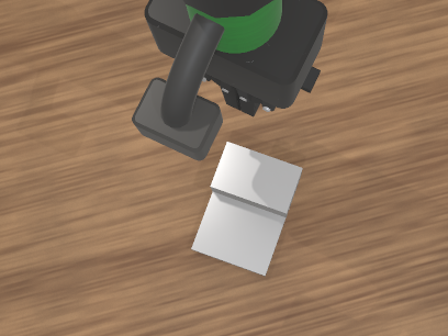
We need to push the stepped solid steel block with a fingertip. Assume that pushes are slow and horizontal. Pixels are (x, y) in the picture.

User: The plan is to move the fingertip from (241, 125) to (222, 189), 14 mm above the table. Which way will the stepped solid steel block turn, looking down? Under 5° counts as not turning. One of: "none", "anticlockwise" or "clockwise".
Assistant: anticlockwise
